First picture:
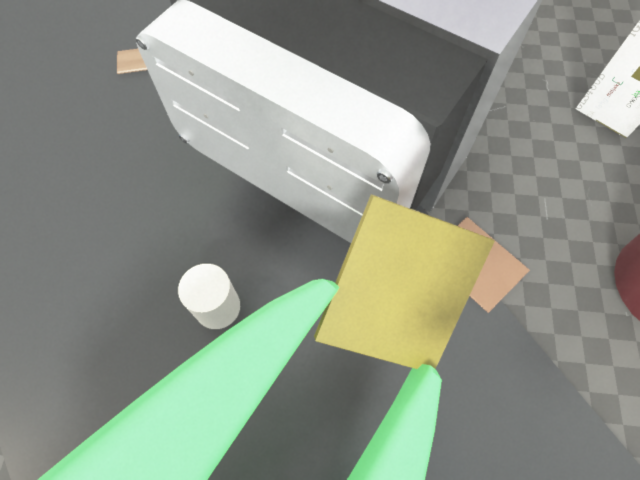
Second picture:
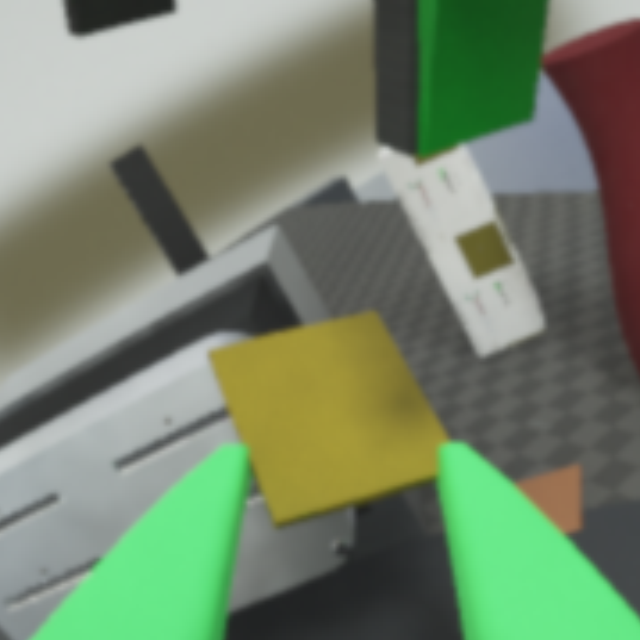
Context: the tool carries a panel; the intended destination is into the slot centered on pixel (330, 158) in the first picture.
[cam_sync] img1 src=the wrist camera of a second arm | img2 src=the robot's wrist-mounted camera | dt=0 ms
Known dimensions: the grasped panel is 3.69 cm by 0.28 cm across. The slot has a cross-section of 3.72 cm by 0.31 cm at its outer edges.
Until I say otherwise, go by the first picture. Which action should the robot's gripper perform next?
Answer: Swing the panel's tail end 14° left and 32° closer to the camera, pivoting on its leading end. Roll it 28° counterclockwise, as seen from its tail end. Shift the panel 34.1 mm left and 20.2 mm farther from the camera. Then slide it straight in.
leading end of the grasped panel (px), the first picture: (434, 217)
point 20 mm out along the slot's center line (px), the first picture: (293, 204)
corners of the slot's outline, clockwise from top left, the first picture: (282, 128), (382, 184), (381, 189), (283, 134)
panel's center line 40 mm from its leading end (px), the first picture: (377, 349)
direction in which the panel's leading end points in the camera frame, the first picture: [0.35, -0.92, -0.19]
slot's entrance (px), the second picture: (179, 436)
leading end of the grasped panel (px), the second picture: (293, 333)
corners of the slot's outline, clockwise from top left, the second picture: (112, 462), (243, 397), (250, 408), (119, 472)
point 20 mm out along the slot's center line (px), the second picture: (163, 481)
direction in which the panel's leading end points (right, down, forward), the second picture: [-0.36, -0.76, 0.54]
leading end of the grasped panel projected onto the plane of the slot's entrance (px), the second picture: (295, 320)
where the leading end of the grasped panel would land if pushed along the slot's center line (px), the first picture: (447, 197)
